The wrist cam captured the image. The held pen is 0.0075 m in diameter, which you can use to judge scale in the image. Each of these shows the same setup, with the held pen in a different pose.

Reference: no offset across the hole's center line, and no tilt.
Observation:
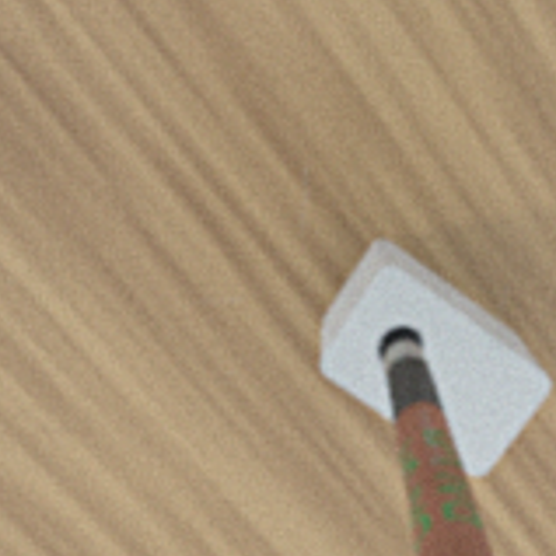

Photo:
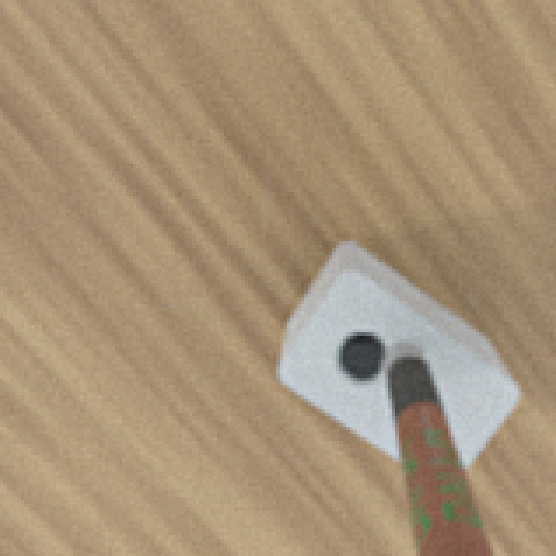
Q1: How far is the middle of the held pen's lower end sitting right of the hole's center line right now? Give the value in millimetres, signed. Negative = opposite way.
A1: +7.1

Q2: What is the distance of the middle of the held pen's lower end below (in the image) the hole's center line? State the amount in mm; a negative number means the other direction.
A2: +0.7

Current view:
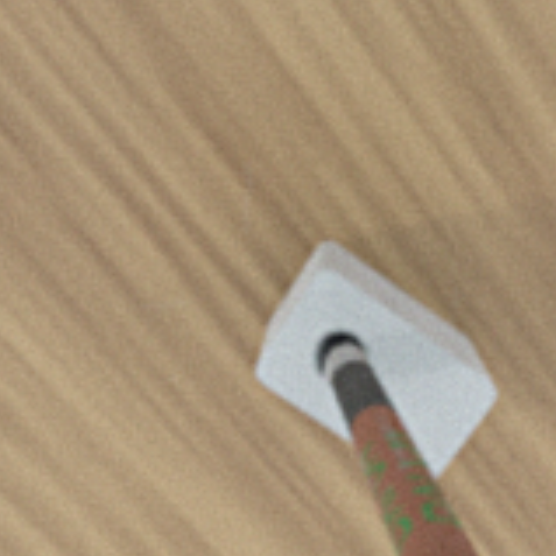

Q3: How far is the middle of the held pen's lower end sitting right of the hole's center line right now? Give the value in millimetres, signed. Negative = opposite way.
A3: +0.9

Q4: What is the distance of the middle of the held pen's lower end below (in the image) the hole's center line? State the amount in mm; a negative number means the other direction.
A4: +1.1

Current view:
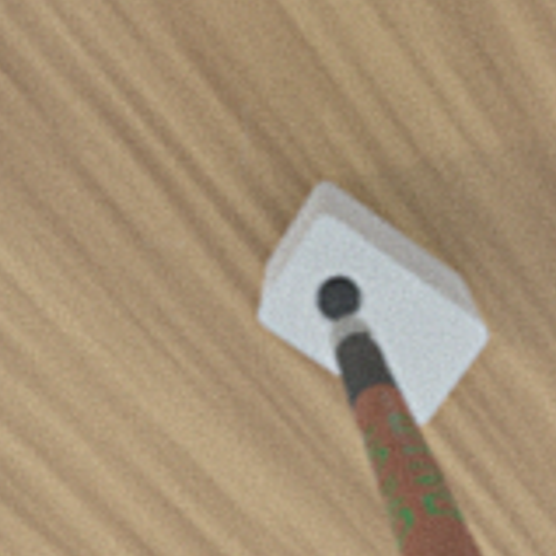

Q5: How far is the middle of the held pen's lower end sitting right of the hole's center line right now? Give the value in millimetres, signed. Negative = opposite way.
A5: +1.6

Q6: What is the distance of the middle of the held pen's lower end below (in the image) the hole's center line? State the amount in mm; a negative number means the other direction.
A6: +2.4

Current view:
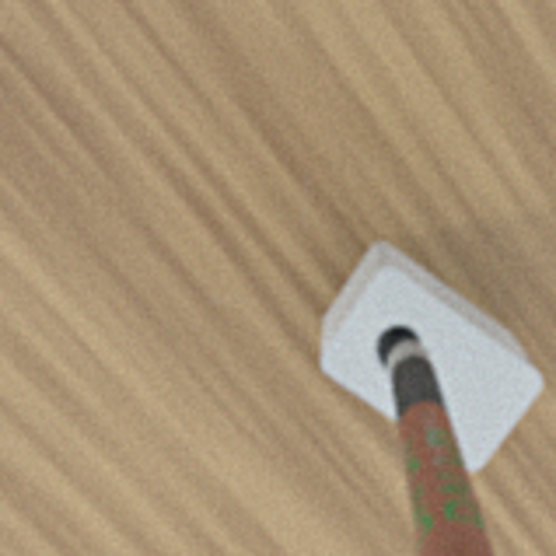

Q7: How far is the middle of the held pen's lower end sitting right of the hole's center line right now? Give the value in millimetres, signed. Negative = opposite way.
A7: +0.9

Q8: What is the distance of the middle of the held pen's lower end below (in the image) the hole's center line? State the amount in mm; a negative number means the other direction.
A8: -1.3
